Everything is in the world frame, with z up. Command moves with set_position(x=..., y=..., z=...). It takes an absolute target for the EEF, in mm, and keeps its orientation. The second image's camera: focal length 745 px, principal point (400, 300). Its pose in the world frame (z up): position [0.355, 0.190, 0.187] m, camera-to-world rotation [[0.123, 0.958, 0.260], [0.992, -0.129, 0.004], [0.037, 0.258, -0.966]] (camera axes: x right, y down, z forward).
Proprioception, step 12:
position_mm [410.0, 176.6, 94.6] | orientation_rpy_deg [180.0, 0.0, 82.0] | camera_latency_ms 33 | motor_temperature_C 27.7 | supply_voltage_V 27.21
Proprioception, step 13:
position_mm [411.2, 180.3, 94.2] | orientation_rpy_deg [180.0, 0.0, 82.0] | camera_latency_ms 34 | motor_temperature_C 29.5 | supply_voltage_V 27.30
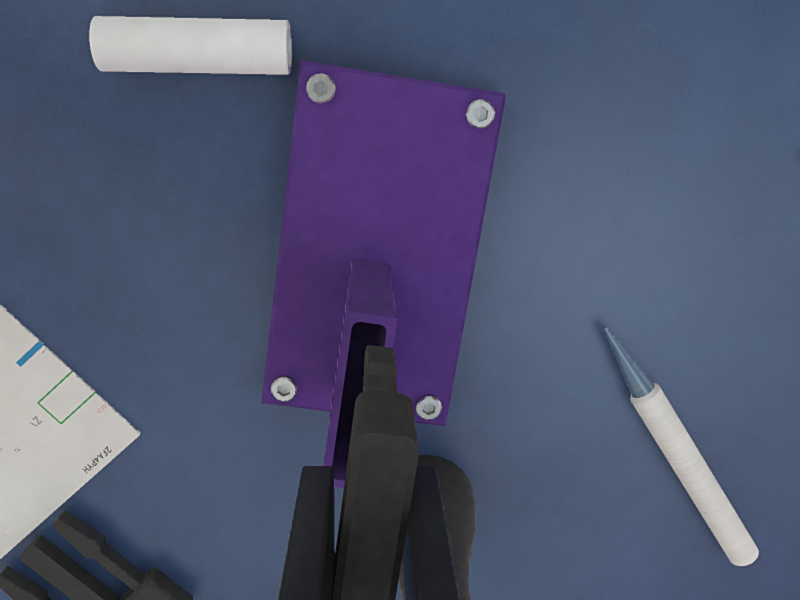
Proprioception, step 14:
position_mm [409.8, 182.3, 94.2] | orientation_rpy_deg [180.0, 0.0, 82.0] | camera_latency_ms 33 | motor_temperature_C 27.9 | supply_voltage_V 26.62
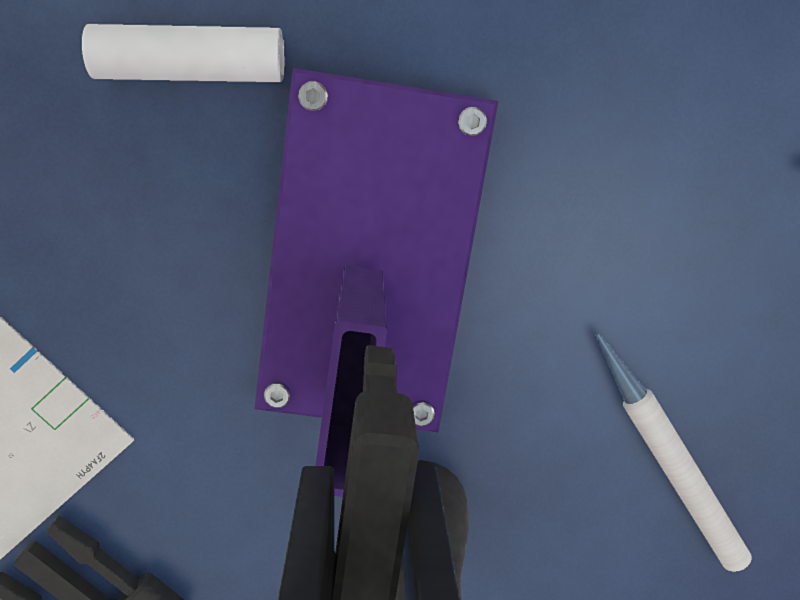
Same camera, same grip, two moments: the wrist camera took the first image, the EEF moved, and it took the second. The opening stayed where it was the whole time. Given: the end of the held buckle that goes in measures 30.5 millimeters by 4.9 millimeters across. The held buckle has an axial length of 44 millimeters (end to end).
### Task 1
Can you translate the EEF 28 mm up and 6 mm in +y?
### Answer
set_position(x=409.8, y=188.3, z=122.2)
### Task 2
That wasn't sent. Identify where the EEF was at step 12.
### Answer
[410.0, 176.6, 94.6]
